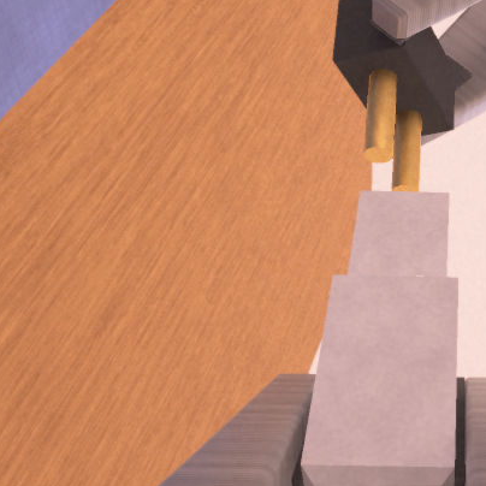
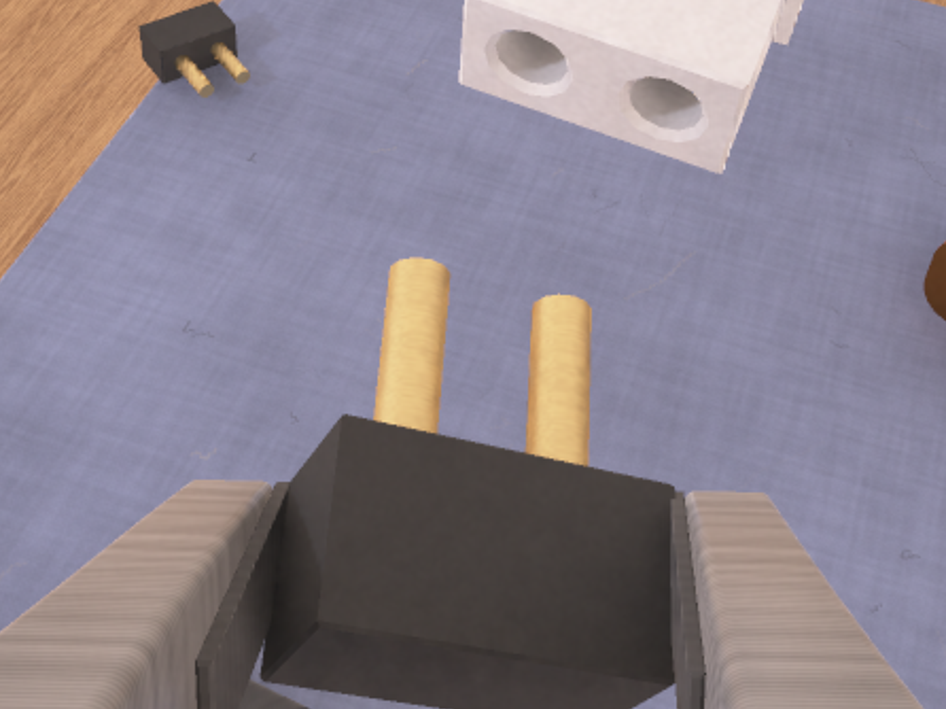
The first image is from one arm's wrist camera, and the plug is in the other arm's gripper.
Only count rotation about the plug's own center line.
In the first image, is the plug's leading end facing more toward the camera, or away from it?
toward
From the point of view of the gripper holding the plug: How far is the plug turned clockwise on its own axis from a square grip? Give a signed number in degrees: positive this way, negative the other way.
25
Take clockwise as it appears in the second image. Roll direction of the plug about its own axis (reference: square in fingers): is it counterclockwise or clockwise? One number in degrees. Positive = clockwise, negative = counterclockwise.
25
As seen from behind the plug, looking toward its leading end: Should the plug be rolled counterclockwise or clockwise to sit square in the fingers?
counterclockwise
